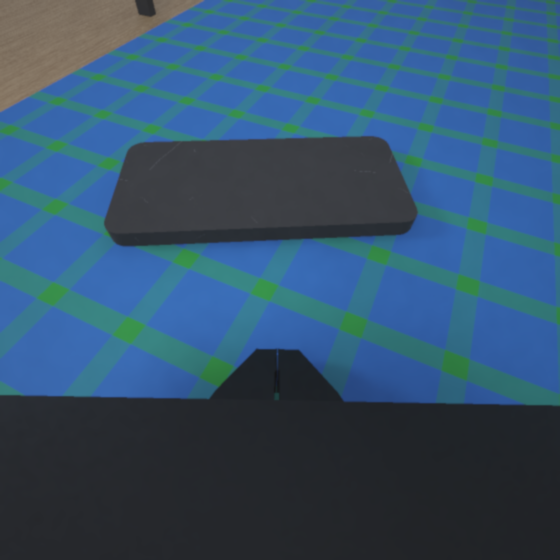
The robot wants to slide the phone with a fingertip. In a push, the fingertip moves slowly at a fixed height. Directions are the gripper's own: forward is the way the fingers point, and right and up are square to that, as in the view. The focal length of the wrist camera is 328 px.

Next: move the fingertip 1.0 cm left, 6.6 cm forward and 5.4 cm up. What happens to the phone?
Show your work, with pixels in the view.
The push goes from (277, 358) to (260, 202).
In the view, it goes mostly up.
The center of mass is at (262, 184).
The push's line passes through the center of mass.
Pushing up, through the center of mass, slides it with almost no turn.
Answer: It slides along with almost no turn.

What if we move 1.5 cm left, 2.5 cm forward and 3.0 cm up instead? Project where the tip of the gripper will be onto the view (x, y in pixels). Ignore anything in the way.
(244, 265)
